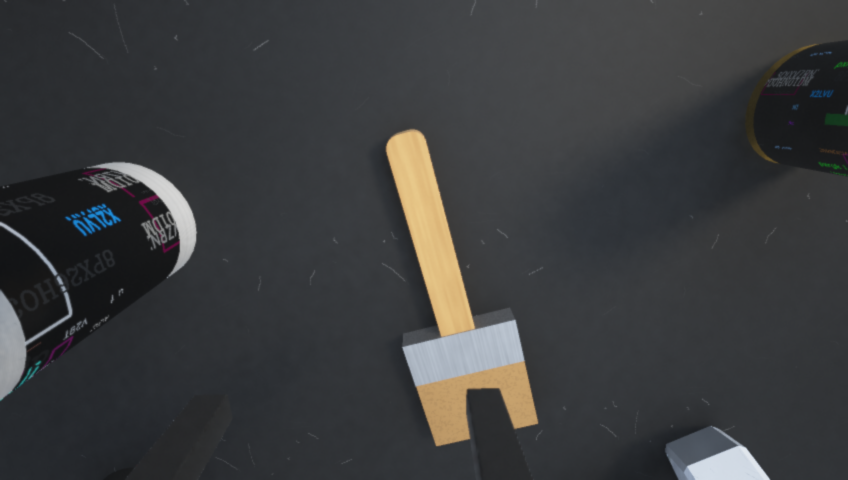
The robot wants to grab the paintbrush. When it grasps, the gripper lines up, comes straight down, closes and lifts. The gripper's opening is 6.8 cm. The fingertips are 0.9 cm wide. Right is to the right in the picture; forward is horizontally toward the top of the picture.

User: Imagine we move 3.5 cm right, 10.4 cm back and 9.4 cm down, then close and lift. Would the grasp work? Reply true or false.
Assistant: false
